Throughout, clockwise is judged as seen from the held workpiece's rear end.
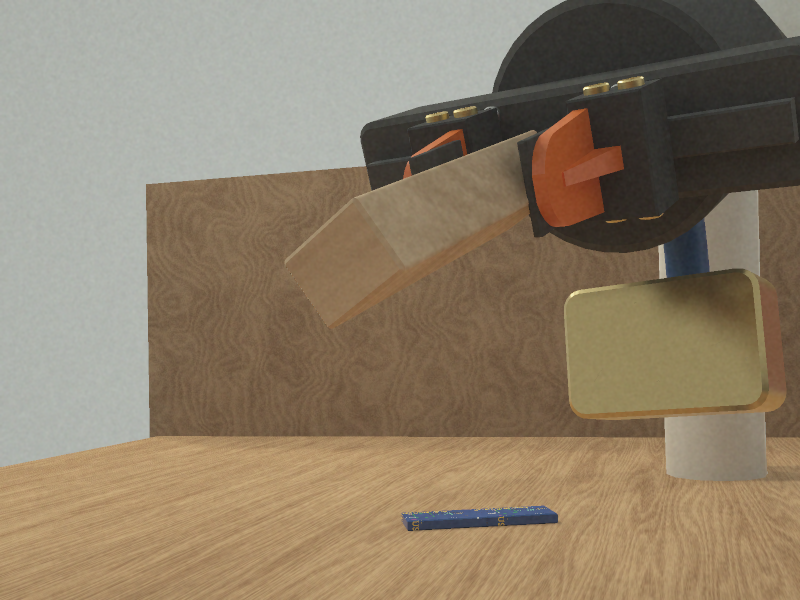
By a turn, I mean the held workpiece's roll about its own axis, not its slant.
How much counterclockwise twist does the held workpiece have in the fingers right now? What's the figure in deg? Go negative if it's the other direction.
-28.4

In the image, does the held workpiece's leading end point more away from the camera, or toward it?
Toward
